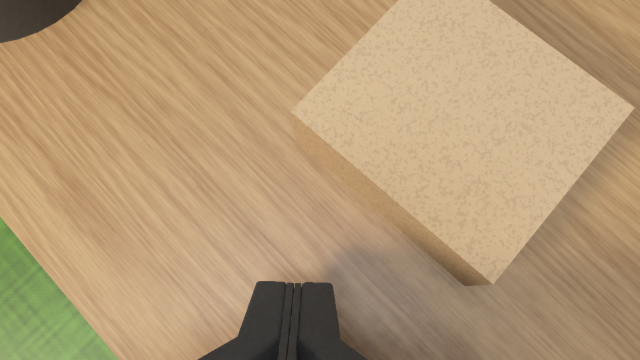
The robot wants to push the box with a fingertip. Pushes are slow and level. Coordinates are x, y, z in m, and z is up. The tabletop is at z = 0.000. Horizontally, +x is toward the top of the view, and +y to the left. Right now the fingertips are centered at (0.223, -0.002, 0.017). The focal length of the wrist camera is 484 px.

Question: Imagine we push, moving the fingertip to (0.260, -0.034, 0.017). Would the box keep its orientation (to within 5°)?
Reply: Yes.

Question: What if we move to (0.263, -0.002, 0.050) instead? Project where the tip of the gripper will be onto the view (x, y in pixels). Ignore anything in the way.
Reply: (288, 123)

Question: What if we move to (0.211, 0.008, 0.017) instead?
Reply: (258, 348)
